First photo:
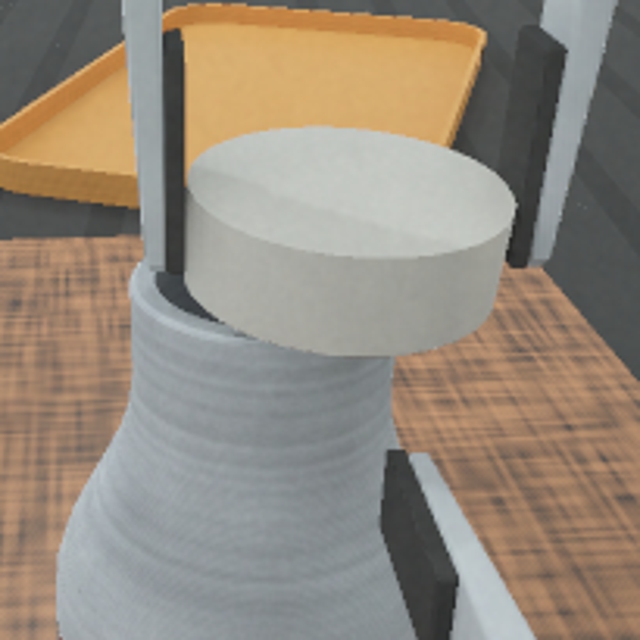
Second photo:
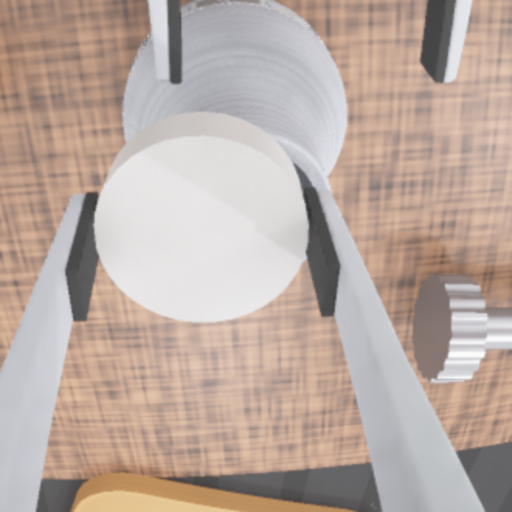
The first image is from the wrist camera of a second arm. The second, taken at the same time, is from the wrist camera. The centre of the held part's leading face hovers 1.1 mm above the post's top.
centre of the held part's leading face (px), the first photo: (337, 277)
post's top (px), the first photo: (266, 277)
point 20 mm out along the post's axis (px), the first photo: (273, 129)
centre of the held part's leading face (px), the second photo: (202, 204)
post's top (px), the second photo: (246, 213)
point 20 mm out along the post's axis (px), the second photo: (252, 268)
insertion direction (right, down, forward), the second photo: [-0.01, -0.48, 0.88]
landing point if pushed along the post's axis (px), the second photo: (202, 202)
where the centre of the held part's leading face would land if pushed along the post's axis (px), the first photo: (336, 285)
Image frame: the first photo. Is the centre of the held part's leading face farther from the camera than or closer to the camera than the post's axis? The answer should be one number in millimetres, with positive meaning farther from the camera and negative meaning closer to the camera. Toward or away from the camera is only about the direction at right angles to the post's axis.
-2
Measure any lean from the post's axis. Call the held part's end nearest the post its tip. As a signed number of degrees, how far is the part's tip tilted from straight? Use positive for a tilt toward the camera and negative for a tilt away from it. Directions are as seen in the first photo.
-2.0°
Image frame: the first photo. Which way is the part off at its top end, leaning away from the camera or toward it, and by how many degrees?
Toward the camera, 2.0°
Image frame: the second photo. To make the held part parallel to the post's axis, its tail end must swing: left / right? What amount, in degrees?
right, 1.6°
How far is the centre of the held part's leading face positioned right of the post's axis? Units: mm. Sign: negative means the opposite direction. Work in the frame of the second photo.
-9
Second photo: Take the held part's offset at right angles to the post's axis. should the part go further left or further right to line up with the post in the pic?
further right
